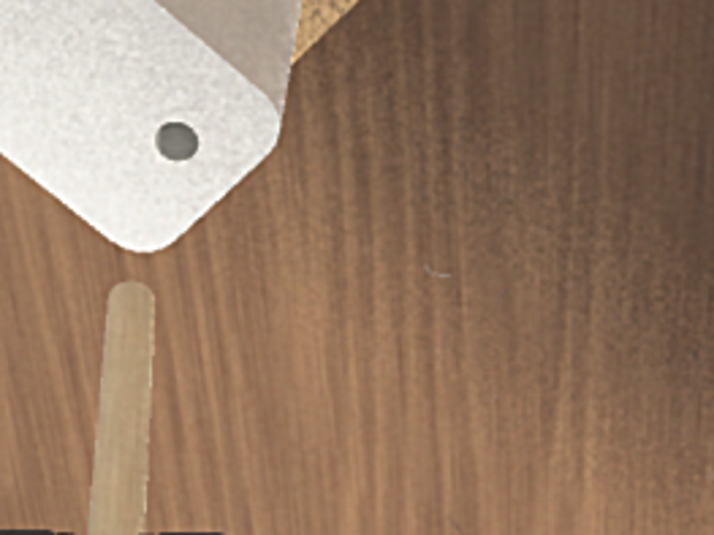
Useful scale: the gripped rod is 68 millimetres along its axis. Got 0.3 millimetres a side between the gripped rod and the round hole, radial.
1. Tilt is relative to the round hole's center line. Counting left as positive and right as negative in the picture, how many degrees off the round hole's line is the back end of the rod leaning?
-7°
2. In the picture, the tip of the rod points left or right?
left
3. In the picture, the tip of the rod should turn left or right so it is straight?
right
